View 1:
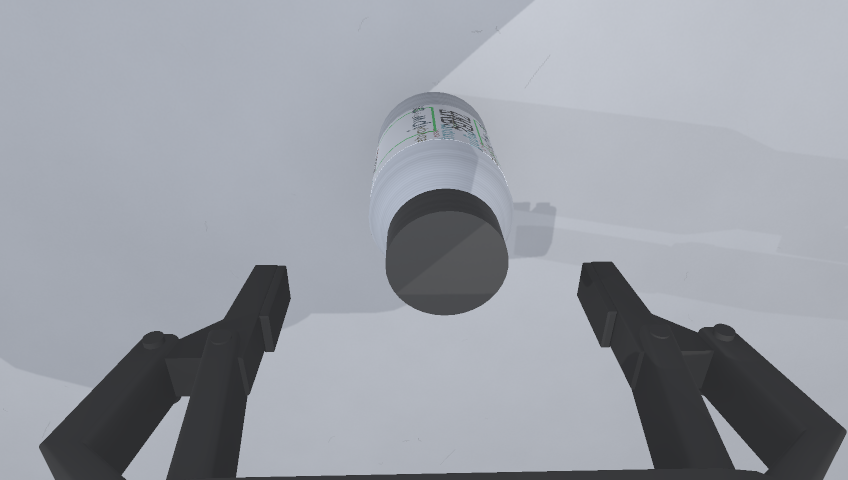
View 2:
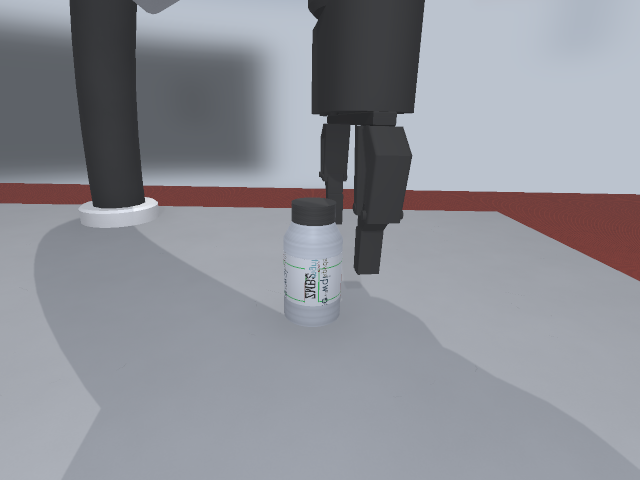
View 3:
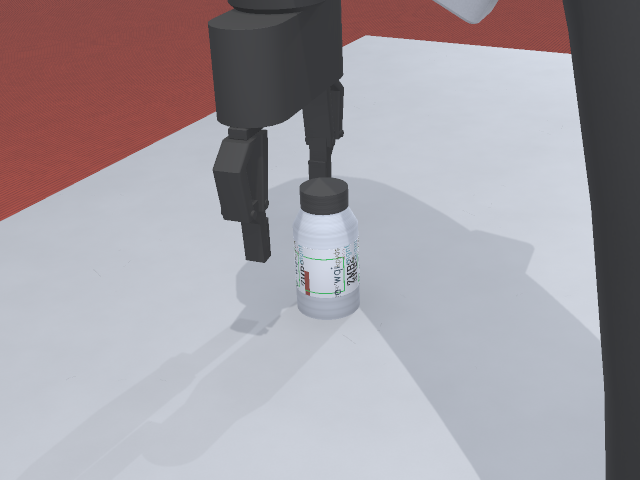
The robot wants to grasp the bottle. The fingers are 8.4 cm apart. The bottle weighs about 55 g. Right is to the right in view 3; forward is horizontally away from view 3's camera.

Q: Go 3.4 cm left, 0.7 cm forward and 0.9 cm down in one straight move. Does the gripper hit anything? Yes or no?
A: No
